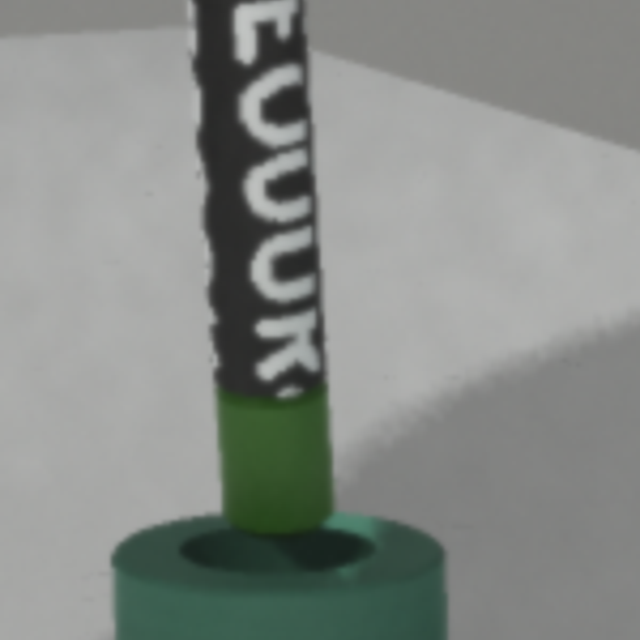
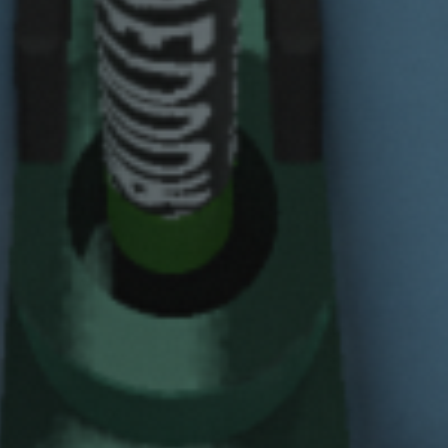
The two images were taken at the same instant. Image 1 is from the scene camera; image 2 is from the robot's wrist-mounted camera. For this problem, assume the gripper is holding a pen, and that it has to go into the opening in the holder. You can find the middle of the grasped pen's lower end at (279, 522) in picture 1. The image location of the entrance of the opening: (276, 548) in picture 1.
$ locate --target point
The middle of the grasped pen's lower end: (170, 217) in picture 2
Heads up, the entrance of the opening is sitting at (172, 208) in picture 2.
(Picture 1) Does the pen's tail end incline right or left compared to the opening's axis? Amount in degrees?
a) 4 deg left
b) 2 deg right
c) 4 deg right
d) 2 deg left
d
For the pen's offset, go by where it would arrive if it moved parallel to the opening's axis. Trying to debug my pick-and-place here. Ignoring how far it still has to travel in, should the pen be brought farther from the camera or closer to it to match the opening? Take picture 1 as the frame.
Closer
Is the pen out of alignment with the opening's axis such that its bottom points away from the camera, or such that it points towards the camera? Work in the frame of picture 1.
Away
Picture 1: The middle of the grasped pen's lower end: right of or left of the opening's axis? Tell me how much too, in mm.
0 mm
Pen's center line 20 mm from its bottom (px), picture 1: (263, 273)
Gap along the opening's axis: 2 mm
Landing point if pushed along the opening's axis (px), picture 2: (170, 221)
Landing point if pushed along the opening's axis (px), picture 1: (280, 545)
